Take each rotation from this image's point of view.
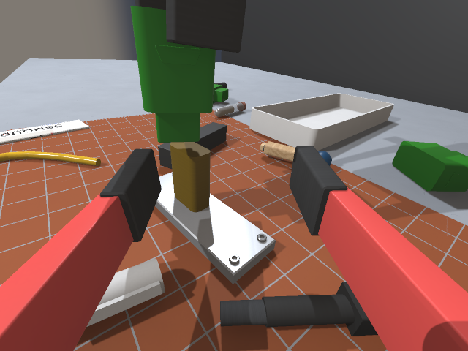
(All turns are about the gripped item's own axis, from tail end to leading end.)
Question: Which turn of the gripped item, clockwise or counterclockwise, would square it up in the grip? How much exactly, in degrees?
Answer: 11 degrees counterclockwise

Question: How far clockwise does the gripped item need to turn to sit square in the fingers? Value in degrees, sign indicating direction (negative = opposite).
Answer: -11
